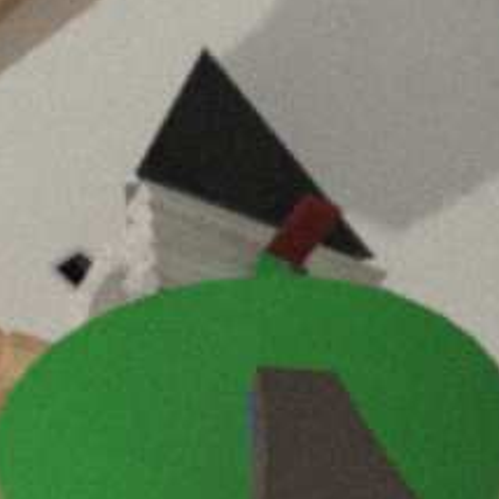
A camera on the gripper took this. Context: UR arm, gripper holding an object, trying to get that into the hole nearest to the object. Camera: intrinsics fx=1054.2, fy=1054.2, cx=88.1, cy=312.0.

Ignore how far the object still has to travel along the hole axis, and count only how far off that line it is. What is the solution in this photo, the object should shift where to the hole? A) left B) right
B

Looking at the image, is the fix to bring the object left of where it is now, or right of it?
The fix is to bring it right.

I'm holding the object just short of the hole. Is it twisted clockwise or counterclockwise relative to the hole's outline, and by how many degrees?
Counterclockwise, 26.0 degrees.

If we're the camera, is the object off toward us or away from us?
away from us
